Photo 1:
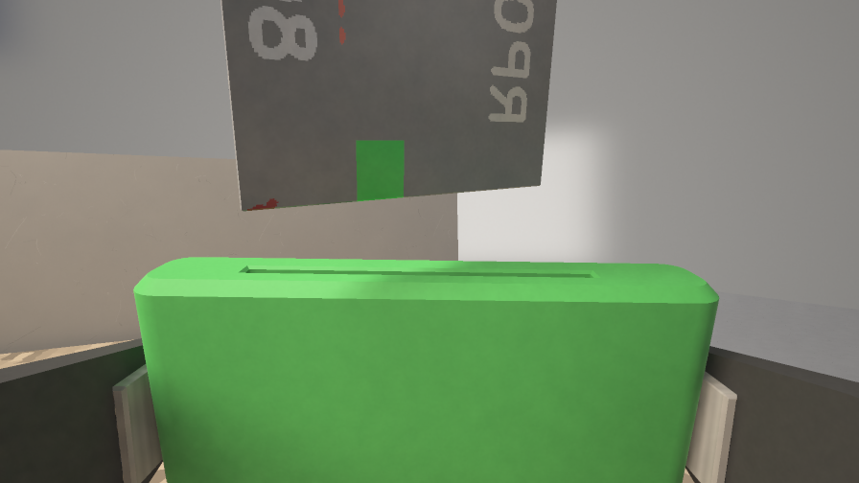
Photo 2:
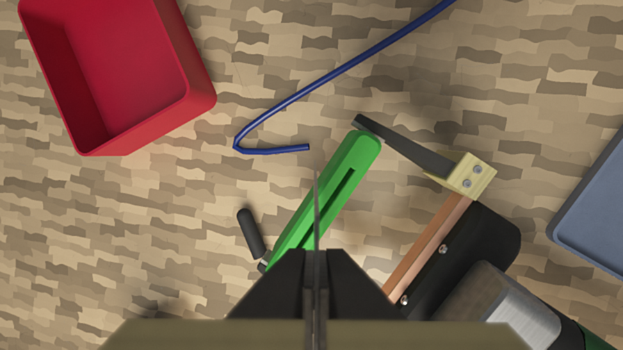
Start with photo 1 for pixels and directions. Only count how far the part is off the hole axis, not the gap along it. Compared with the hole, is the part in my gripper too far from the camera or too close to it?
It's too far from the camera.

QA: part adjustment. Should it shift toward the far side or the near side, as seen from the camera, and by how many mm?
Near side, 3.5 mm

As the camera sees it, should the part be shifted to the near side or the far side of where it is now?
the near side
